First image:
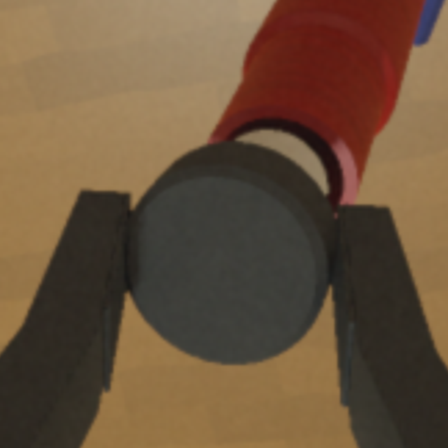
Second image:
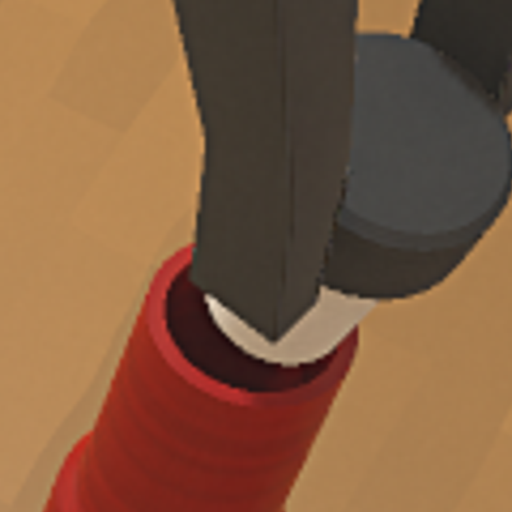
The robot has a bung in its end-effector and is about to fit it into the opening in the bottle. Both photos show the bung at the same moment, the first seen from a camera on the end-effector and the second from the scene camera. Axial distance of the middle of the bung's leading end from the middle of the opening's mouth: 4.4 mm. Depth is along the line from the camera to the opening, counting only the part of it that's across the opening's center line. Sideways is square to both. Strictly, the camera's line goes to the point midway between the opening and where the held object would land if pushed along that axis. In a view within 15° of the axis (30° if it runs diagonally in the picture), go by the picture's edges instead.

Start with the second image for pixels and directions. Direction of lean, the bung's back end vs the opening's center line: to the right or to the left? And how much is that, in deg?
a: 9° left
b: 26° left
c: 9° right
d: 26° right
c
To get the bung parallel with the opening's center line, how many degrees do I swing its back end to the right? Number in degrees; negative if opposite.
-9
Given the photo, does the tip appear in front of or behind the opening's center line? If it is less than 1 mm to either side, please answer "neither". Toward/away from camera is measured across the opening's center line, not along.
neither
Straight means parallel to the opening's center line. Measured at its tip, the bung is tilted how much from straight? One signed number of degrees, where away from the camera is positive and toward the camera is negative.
+3°
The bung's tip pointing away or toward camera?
away
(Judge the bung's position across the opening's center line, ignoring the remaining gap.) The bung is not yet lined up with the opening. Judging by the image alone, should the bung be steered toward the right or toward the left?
Toward the left
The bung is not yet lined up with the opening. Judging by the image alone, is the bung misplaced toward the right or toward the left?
Toward the right
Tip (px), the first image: (270, 185)
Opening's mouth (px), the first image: (278, 177)
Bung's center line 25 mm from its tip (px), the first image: (223, 264)
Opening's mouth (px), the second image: (252, 320)
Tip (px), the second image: (277, 297)
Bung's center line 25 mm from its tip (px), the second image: (395, 142)
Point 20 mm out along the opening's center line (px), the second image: (315, 175)
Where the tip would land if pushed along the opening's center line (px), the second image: (263, 328)
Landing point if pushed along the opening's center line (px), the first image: (278, 168)
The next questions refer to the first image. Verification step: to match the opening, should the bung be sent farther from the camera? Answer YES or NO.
YES
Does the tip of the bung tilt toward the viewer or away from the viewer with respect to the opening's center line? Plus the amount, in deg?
Away, 9°
